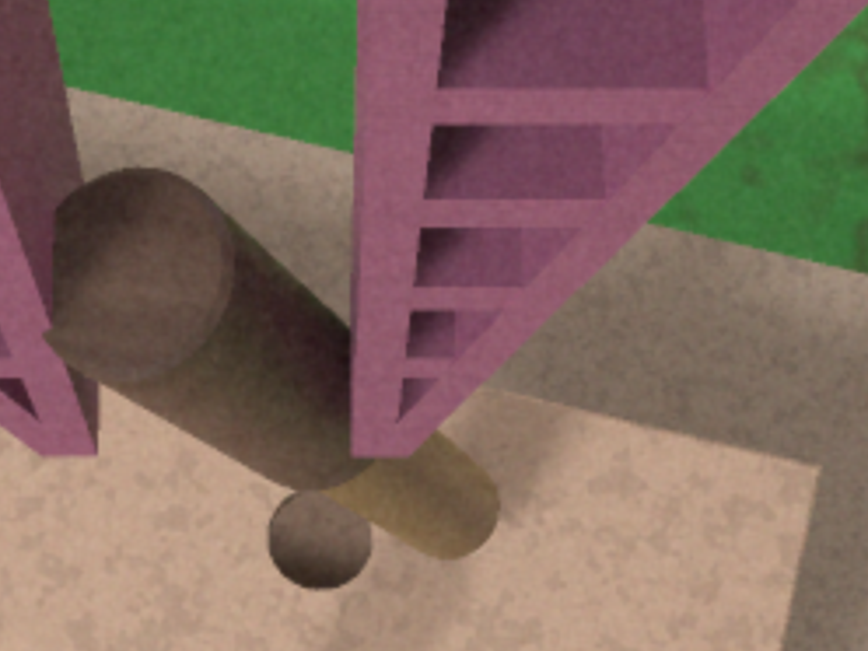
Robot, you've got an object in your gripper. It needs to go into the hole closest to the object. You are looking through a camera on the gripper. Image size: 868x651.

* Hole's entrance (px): [320, 537]
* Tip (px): [448, 508]
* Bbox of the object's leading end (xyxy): [398, 456, 499, 559]
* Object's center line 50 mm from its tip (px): [277, 382]
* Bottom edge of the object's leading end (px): [448, 559]
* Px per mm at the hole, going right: 11.5
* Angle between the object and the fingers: 19°
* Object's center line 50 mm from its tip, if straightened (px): [498, 389]
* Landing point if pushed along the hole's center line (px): [445, 515]

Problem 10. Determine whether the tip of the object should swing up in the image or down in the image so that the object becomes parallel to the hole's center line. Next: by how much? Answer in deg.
Up, 1°

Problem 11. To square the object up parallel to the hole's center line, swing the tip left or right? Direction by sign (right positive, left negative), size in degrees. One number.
-16

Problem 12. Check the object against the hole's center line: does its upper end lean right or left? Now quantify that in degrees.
Left, 16°

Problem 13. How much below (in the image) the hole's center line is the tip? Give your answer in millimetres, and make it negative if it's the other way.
-2.0

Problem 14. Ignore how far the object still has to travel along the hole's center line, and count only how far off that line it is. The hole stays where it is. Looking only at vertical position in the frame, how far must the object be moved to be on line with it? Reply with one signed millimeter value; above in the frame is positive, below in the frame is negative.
-2.0 mm

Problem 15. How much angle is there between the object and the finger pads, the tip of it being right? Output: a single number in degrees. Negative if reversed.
16
